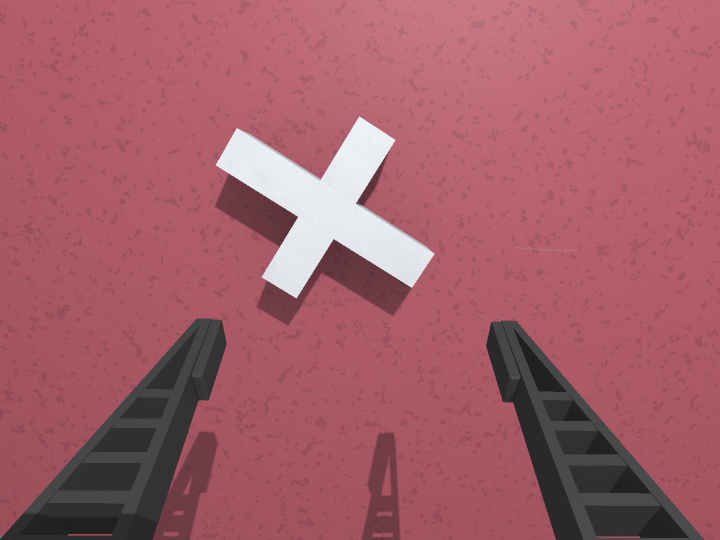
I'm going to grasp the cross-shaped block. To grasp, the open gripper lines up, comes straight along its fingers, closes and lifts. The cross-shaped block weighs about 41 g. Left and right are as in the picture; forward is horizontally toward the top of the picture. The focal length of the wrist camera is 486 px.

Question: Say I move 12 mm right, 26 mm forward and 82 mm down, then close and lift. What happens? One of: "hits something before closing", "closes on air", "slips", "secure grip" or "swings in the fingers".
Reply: hits something before closing
